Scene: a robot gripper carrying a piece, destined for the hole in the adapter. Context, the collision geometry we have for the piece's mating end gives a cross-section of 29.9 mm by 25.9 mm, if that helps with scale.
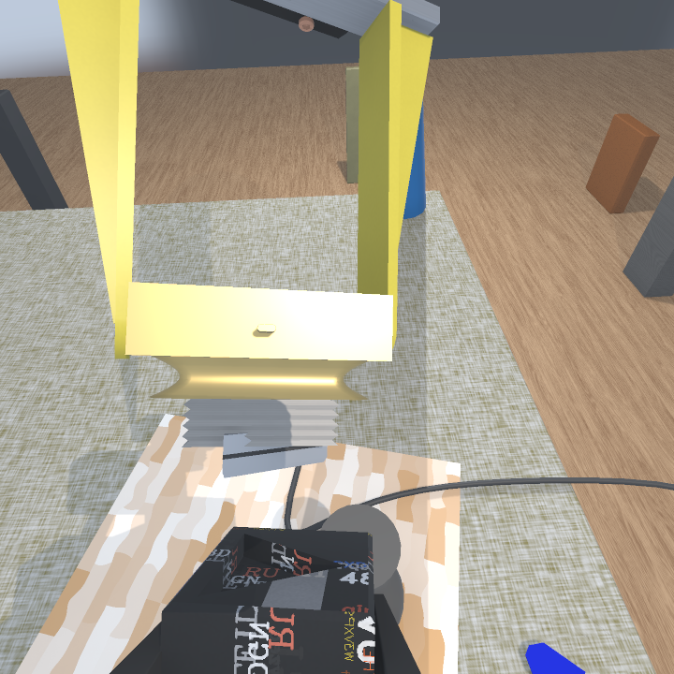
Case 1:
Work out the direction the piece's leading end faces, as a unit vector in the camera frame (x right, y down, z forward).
[-0.02, 1.00, -0.06]
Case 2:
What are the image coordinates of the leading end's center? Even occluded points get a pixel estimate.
(261, 463)
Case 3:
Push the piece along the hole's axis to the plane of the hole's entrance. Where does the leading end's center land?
(258, 563)
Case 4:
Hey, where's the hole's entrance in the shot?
(264, 561)
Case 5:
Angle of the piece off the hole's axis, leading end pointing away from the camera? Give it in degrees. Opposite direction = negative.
1
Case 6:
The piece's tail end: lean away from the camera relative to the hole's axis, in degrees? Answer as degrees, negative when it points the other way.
-1
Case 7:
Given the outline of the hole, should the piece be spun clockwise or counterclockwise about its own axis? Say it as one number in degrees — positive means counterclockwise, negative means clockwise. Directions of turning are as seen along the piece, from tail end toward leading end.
-14
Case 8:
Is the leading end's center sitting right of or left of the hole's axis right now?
Left
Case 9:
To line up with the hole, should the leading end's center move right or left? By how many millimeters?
2 mm right
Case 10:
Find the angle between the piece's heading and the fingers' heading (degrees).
1
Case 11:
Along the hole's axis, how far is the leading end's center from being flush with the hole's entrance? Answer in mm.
25 mm
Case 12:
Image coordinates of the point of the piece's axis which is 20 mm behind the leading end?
(263, 385)
